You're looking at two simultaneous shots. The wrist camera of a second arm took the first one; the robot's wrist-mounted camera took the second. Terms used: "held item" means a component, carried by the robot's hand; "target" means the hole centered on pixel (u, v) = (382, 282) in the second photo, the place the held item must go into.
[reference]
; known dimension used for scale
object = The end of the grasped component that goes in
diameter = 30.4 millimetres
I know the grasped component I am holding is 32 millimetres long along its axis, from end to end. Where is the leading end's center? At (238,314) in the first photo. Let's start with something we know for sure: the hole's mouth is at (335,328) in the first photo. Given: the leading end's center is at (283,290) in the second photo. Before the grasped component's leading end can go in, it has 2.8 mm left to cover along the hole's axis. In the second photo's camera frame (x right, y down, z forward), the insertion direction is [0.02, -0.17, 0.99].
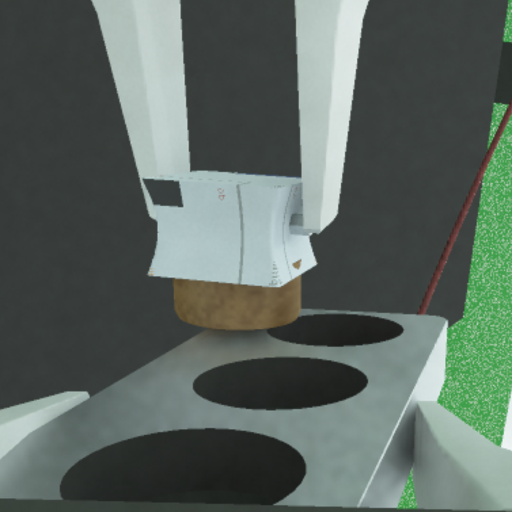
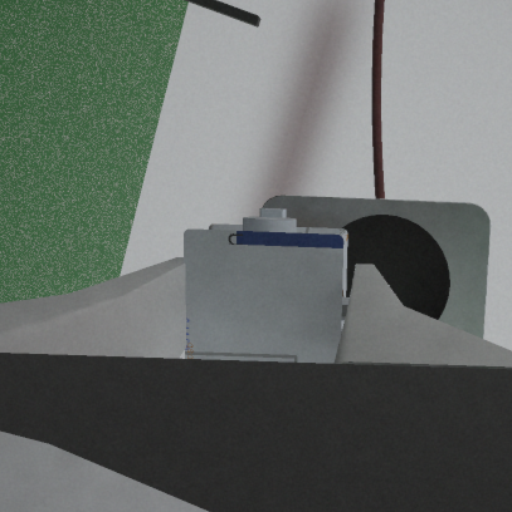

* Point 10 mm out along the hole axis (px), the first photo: (335,287)
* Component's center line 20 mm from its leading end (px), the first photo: (236,230)
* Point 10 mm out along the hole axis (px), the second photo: (380,288)
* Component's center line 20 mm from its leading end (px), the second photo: (271,304)
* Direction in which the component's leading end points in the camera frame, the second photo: [-0.02, -0.18, 0.98]
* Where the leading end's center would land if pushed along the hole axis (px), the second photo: (285,289)
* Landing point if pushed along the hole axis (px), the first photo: (239,325)
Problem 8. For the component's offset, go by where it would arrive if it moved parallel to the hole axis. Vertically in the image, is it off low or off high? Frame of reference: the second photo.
Low
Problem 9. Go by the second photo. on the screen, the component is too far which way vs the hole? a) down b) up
a
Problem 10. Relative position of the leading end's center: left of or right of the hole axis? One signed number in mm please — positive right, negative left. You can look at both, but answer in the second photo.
-23.9
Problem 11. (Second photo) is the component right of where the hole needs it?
no
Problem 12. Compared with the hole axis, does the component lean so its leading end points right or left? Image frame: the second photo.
Left
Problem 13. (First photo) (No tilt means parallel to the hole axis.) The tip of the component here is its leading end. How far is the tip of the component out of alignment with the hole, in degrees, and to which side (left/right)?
2 degrees, left
